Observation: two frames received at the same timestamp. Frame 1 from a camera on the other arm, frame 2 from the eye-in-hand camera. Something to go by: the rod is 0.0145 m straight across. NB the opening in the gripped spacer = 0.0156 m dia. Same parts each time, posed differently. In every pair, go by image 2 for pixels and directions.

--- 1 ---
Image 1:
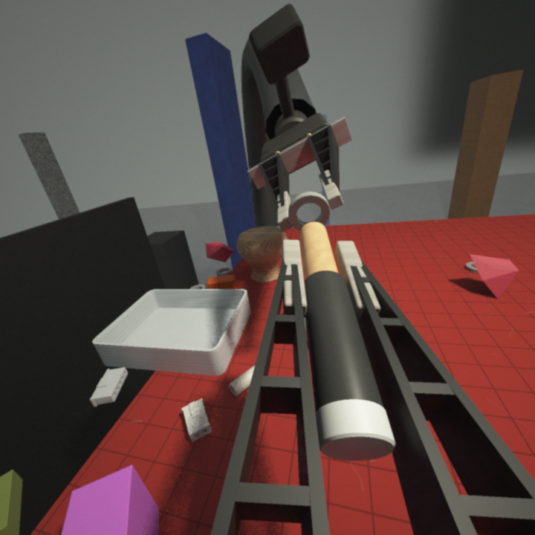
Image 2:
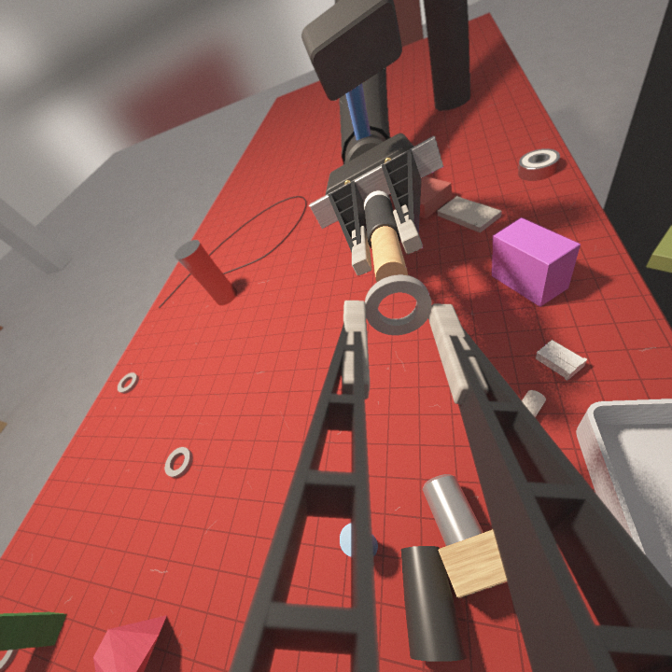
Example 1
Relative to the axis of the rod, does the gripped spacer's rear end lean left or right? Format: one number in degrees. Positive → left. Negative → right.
0
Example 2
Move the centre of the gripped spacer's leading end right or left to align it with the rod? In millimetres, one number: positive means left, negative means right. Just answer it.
0
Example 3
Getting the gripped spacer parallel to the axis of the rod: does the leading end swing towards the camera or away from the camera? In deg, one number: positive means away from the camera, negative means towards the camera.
0
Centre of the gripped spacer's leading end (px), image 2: (396, 303)
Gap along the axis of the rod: 22 mm

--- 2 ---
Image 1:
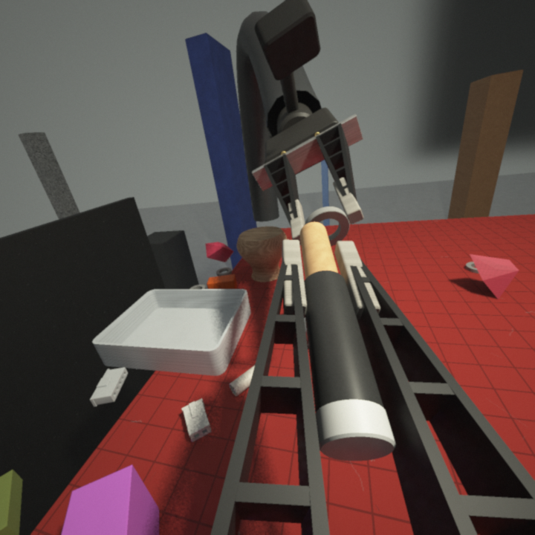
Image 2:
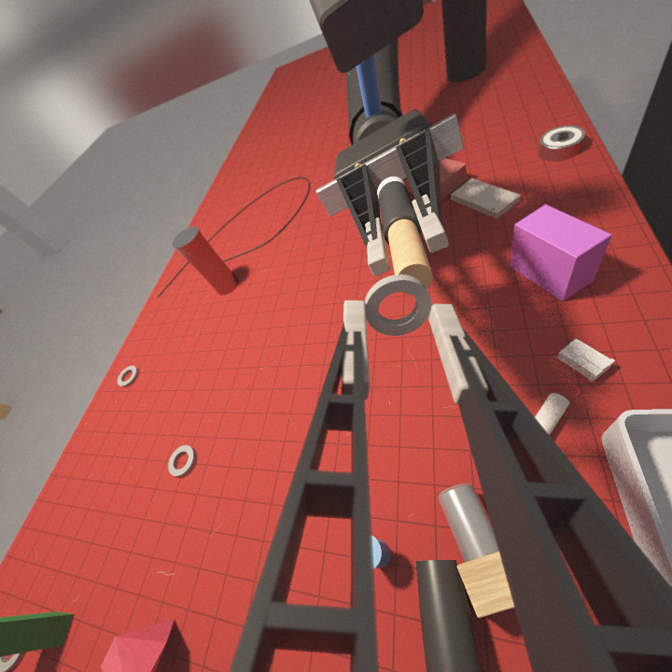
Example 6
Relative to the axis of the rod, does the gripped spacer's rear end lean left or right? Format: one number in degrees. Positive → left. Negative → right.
-5
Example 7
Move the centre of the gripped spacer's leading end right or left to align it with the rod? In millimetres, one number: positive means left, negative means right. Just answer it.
-9
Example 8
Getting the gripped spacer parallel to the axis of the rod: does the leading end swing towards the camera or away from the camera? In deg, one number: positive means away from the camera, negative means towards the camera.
-4
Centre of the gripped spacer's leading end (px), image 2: (396, 303)
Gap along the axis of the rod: 8 mm
